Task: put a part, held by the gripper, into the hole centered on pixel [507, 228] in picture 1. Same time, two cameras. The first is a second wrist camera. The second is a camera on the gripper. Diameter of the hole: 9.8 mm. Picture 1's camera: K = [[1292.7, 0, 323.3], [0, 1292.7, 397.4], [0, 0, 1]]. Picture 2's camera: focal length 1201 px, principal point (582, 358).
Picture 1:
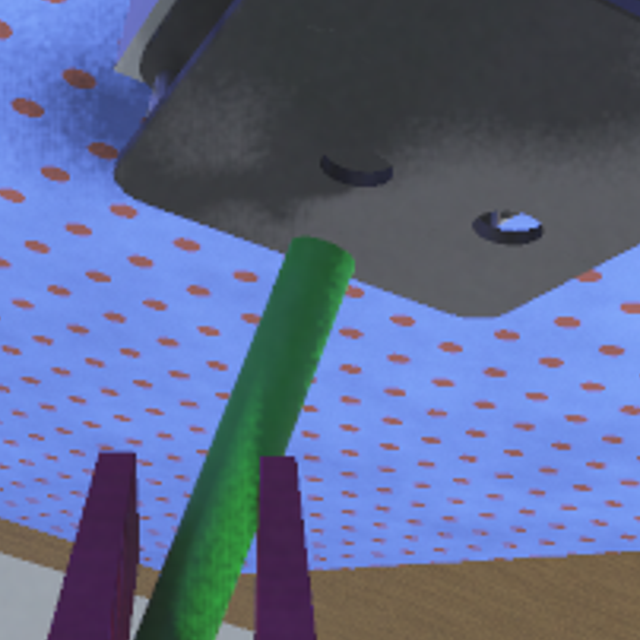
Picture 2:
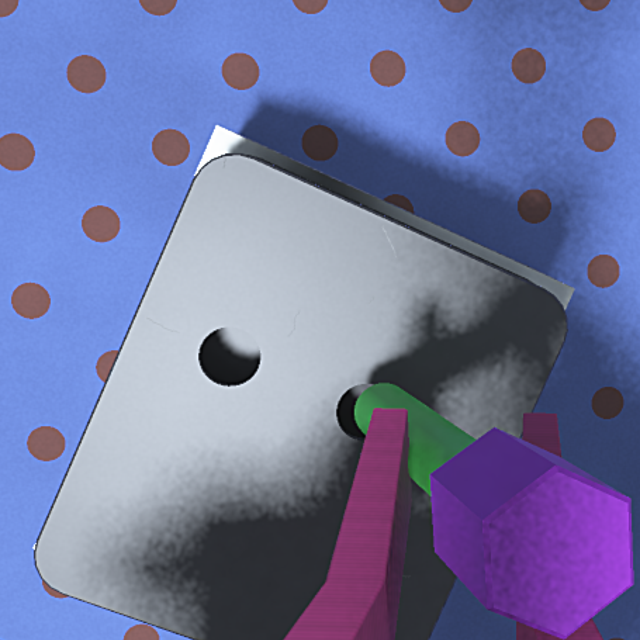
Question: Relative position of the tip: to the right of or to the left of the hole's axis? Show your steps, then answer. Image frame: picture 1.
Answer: Tip at (322, 254), hole at (507, 228)
Gap along the axis ≈ 11.9 mm
Pushed straight in, it lands at (337, 174)
Its miss has a component of 176.6 px to the left
Scale that way ≈ 7.42 px/mm
Offset = 176.6 / 7.42 = 23.8 mm
Answer: left
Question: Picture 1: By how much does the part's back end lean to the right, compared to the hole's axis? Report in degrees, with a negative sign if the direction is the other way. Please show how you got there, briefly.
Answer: Tip at (322, 254)
50 mm back along its center line: (182, 619)
If it were straight, that would be at (253, 637)
The difference has a component of 74.2 px to the left
At about 8.5 px/mm, that's 74.2 / 8.5 = 8.7 mm
Its back end leans asin(8.7 / 50) = 10° that way, so its tip points to the right
Answer: -10
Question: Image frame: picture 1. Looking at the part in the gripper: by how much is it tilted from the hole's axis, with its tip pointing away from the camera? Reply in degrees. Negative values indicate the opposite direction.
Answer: -1
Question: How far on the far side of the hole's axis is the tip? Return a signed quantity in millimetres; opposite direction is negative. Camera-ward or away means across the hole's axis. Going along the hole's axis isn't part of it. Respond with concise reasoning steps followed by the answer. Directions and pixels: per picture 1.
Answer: Tip at (322, 254), hole at (507, 228)
Gap along the axis ≈ 11.9 mm
Pushed straight in, it lands at (337, 174)
Its miss has a component of 28.9 px nearer to the camera
Scale that way ≈ 3.59 px/mm
Offset = 28.9 / 3.59 = 8.1 mm
Answer: -8.1
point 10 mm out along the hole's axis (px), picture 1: (499, 294)
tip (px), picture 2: (383, 411)
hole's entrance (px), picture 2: (229, 356)
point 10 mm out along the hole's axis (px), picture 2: (223, 366)
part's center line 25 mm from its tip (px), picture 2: (420, 441)
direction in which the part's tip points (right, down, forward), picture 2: [-0.36, -0.13, 0.92]
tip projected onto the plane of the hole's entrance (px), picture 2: (380, 397)
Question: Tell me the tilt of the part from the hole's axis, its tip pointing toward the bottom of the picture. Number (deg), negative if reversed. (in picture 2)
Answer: 1
